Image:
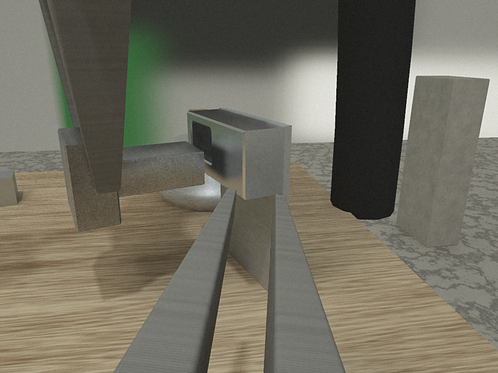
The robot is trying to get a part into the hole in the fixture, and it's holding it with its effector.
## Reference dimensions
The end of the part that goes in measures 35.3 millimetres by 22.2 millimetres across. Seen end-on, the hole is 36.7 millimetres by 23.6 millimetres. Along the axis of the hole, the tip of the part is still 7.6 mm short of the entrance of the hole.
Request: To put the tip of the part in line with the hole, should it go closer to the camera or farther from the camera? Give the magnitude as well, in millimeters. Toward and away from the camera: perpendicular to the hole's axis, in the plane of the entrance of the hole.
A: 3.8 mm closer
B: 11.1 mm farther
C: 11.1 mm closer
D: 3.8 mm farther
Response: D

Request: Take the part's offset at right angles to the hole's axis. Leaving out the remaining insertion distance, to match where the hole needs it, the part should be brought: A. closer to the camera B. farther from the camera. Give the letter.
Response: B

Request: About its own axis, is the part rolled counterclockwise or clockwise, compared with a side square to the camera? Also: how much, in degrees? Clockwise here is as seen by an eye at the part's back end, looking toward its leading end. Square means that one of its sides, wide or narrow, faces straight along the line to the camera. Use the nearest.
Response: 17° clockwise

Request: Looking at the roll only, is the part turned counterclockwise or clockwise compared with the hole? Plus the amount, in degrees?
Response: 1° clockwise

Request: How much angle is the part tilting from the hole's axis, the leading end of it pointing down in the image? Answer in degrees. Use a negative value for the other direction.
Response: 0
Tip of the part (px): (194, 161)
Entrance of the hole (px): (200, 141)
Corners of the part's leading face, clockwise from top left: (185, 140), (204, 151), (204, 185), (186, 170)
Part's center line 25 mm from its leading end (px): (158, 166)
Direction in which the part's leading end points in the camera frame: [0.88, -0.15, 0.45]
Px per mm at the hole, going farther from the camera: 0.5
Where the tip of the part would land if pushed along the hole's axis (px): (205, 160)
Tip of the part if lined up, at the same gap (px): (190, 142)
